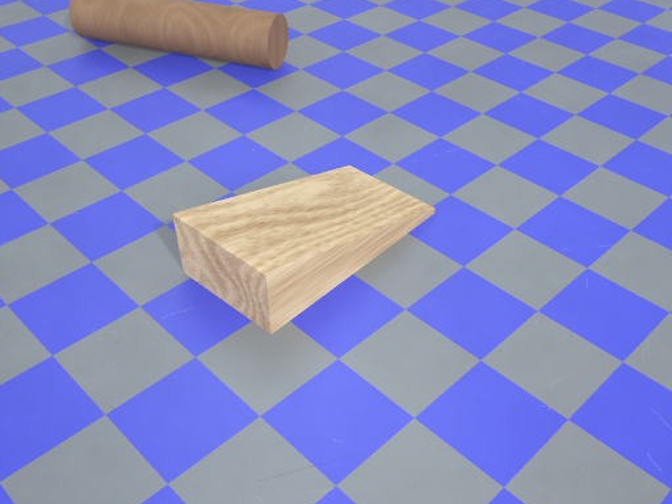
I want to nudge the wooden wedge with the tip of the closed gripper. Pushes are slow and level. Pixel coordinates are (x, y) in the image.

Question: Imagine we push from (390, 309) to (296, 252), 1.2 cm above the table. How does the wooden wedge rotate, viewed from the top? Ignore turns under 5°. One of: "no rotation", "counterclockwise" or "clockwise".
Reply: clockwise

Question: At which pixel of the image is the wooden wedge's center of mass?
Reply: (291, 238)
